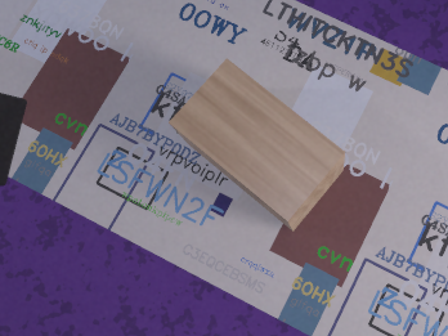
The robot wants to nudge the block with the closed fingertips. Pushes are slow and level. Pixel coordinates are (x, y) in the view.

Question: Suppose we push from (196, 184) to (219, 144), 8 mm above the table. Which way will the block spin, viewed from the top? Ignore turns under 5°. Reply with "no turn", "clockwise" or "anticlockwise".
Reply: clockwise

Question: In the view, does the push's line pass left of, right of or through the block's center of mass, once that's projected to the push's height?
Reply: Left of it

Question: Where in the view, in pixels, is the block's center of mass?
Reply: (261, 148)

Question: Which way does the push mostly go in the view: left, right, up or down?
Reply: up
